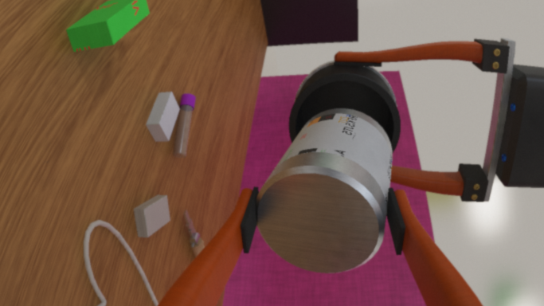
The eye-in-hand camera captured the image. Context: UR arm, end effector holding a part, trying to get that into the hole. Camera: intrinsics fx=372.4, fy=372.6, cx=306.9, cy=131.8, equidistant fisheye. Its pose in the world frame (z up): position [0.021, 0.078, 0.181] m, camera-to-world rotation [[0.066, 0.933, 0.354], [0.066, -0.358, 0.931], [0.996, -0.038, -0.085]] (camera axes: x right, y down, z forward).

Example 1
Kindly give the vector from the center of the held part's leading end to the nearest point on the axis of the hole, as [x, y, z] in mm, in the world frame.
[-7.0, 0.0, 0.2]
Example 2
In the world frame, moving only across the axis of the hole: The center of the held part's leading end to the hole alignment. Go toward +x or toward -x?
-x
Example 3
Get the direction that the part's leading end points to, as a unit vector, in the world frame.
[-0.02, 0.98, 0.18]
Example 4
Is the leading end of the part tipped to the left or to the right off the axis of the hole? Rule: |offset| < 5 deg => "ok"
right
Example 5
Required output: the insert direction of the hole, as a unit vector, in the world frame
[0.00, 1.00, 0.04]
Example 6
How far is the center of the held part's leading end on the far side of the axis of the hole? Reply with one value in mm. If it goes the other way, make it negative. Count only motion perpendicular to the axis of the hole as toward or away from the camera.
7.0
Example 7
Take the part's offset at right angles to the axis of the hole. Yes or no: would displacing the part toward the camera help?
Yes
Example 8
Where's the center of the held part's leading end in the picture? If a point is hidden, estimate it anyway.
[344, 153]
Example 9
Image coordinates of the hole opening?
[344, 128]
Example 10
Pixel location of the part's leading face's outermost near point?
[345, 110]
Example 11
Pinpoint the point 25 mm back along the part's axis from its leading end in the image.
[336, 174]
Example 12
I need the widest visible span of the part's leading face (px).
89
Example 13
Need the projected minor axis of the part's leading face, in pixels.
79
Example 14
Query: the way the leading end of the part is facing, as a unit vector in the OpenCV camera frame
[0.24, -0.38, 0.89]
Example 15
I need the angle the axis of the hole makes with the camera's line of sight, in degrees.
21
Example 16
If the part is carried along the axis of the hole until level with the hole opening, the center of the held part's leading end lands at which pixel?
[344, 139]
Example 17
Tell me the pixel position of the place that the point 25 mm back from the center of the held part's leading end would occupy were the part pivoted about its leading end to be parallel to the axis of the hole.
[343, 173]
